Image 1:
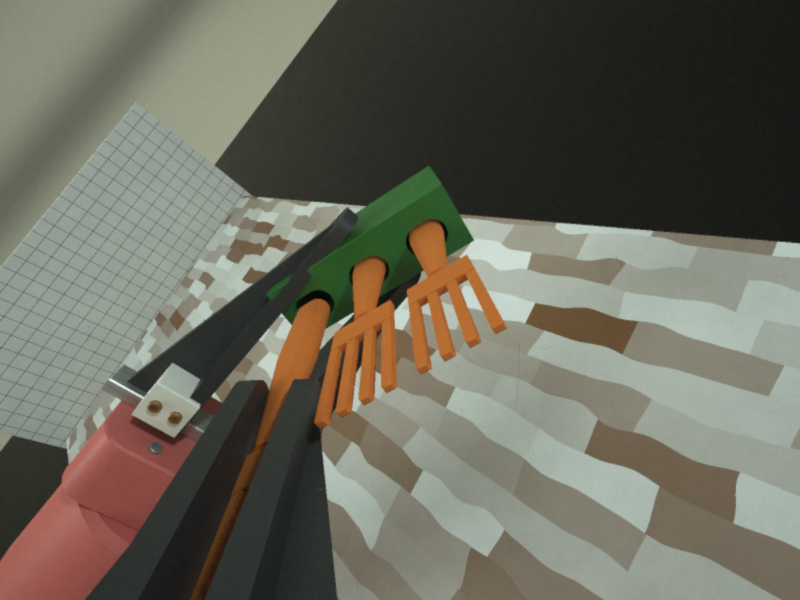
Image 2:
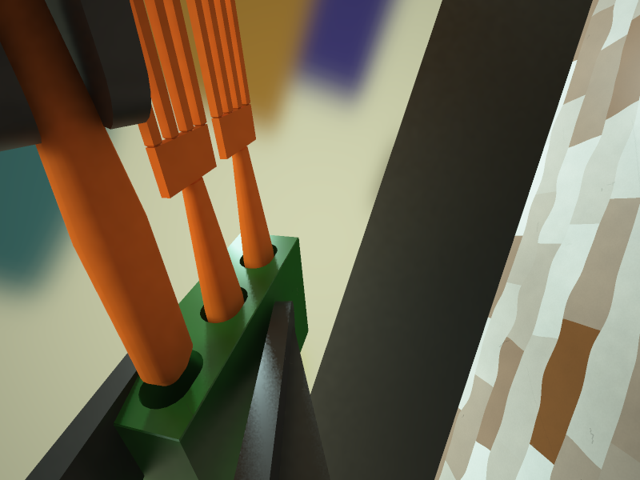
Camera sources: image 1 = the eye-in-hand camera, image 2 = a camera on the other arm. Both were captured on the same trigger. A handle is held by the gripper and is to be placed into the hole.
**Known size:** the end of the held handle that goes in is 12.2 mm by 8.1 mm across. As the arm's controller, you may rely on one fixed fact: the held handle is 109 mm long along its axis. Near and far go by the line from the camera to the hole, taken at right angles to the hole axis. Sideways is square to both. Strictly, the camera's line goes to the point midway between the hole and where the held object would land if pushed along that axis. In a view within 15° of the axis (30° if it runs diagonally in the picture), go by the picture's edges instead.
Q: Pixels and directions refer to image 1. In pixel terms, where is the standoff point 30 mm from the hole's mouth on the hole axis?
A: [299, 349]
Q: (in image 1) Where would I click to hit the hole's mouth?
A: [314, 306]
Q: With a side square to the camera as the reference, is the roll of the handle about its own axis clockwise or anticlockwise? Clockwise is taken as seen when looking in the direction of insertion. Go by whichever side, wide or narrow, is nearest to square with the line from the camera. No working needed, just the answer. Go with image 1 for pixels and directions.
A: clockwise
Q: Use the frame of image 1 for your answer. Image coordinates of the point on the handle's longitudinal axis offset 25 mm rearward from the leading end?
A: [303, 342]
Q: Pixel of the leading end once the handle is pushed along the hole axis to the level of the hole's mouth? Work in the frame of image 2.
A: [174, 374]
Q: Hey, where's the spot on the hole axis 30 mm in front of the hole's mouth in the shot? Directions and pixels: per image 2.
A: [123, 263]
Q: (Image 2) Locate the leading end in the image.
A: [172, 371]
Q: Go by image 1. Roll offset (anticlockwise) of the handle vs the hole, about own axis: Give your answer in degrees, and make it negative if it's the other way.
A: 0
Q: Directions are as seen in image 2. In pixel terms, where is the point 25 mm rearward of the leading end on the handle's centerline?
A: [133, 279]
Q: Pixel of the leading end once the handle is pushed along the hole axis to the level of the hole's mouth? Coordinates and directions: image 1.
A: [316, 306]
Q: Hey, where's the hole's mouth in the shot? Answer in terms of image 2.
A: [172, 376]
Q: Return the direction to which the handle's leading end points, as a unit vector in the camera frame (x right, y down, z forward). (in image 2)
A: [0.06, 0.85, 0.52]
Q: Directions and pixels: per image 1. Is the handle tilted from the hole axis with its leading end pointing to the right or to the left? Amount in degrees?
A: 0°
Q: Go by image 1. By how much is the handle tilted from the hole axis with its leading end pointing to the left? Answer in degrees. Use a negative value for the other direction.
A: 0
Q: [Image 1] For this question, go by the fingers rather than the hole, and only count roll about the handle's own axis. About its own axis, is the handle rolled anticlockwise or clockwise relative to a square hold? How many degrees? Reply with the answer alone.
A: 31° anticlockwise
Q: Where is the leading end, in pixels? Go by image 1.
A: [315, 307]
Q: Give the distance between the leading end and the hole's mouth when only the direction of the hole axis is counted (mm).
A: 1.1
